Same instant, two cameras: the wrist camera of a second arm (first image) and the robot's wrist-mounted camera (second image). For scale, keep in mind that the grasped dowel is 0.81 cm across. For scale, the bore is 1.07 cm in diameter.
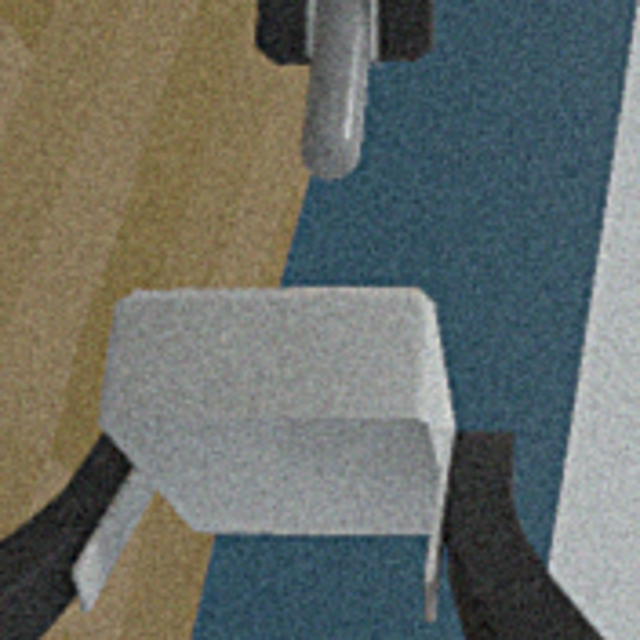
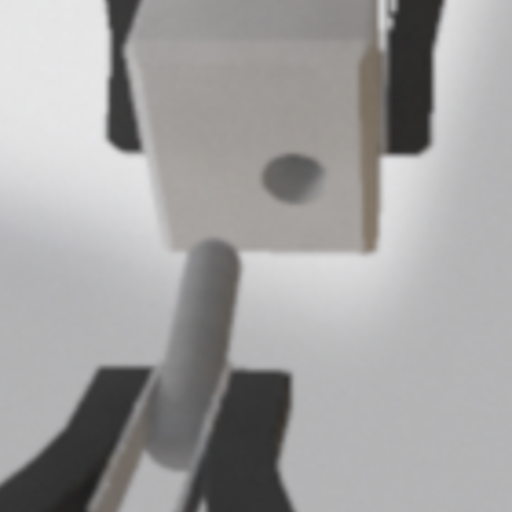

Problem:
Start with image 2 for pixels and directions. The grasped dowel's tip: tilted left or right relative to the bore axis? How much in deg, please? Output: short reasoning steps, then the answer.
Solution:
Tip at (217, 246)
30 mm back along its center line: (184, 425)
If it were straight, that would be at (184, 423)
The difference has a component of 0.4 px left
At about 8.2 px/mm, that's 0.4 / 8.2 = 0.0 mm
Its tail end leans asin(0.0 / 30) = 0° that way
=> 0°
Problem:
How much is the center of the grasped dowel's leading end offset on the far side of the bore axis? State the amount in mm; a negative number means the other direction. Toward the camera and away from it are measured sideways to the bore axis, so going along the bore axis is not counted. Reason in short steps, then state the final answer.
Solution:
Image 2: tip at (217, 246), bore at (295, 179)
Image 1: tip at (326, 174), bore at (263, 369)
Let g be the gap along the axis, d the offset away from image 2's camera, and s the offset to the right in image 2
s ≈ -9.6 mm
In image 2 it looks 10.5 mm out along the axis: 0.68 g + 0.74 d + 0.03 s = 10.5
In image 1 it looks 26.1 mm out along the axis: 0.92 g - 0.36 d - 0.17 s = 26.1
Solving: g = 23.8 mm, d = -7.3 mm
=> -7.3
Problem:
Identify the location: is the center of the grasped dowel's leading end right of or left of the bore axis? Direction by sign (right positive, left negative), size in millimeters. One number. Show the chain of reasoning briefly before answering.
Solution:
Tip at (217, 246), bore at (295, 179)
Gap along the axis ≈ 23.8 mm
Pushed straight in, it lands at (239, 134)
Its miss has a component of 63.0 px left
Scale that way ≈ 6.54 px/mm
Offset = 63.0 / 6.54 = 9.6 mm
=> -9.6
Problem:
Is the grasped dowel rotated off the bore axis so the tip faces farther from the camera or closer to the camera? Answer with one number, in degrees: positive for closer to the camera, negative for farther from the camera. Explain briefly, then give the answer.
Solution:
Tip at (217, 246)
30 mm back along its center line: (184, 425)
If it were straight, that would be at (184, 423)
The difference has a component of 2.0 px farther from the camera
At about 4.79 px/mm, that's 2.0 / 4.79 = 0.4 mm
Its tail end leans asin(0.4 / 30) = 1° that way, so its tip points closer to the camera
=> +1
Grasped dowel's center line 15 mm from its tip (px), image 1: (337, 83)
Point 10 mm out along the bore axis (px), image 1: (270, 300)
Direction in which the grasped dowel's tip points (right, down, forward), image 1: [0.00, 0.92, -0.39]
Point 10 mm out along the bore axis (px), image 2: (288, 224)
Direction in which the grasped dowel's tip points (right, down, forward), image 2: [0.01, -0.78, 0.63]
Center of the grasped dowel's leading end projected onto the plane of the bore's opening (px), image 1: (311, 338)
